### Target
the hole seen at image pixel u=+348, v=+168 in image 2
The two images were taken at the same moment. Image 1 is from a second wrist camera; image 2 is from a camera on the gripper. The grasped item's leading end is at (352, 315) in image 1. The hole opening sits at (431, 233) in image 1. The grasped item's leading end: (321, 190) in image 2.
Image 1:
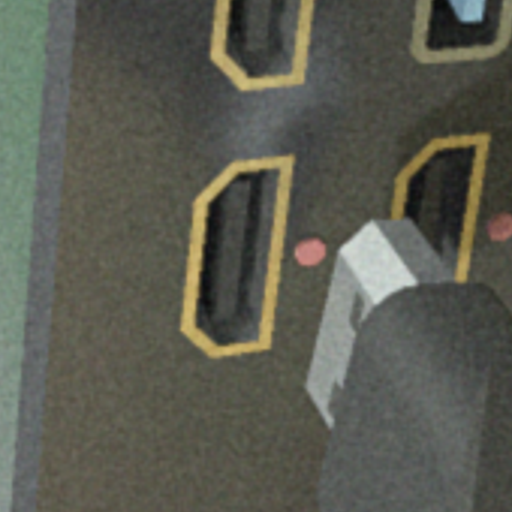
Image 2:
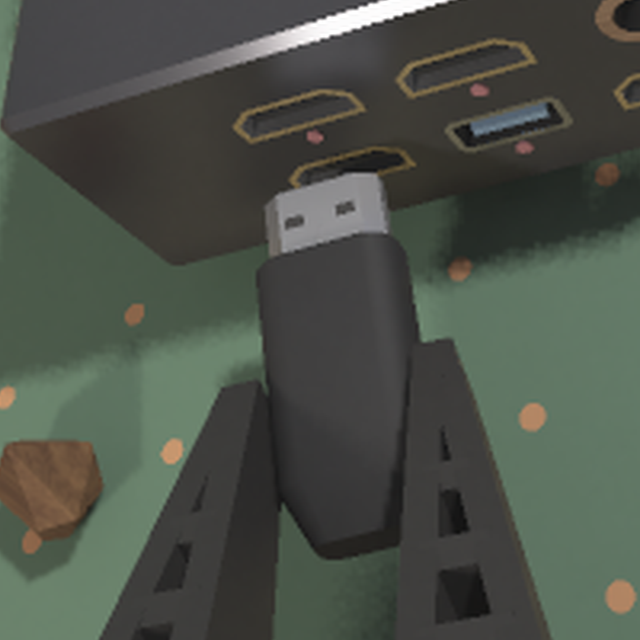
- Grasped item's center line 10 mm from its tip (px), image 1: (414, 409)
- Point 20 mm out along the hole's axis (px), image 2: (349, 320)
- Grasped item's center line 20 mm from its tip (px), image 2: (343, 353)
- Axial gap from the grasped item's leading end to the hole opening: 7.3 mm
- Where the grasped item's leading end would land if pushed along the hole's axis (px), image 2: (321, 136)
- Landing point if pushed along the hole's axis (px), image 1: (320, 242)
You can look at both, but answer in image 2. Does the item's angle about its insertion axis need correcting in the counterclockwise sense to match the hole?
Yes.
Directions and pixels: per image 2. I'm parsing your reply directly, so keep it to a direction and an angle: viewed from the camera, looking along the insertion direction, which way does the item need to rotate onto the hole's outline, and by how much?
counterclockwise 9°
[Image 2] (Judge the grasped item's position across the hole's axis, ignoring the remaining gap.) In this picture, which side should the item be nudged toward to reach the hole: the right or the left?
It should be nudged toward the right.
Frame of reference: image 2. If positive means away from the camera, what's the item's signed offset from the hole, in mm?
-7.3 mm
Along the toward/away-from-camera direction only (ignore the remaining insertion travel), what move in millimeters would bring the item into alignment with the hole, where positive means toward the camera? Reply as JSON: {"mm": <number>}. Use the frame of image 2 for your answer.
{"mm": -7.3}
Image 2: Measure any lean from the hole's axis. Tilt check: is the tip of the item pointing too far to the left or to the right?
left
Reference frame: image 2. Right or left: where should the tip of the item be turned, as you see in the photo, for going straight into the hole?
right
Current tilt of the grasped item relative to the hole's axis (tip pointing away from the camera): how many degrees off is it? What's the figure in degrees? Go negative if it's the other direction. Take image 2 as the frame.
-1
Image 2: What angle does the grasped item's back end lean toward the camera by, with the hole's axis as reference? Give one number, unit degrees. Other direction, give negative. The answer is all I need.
-1
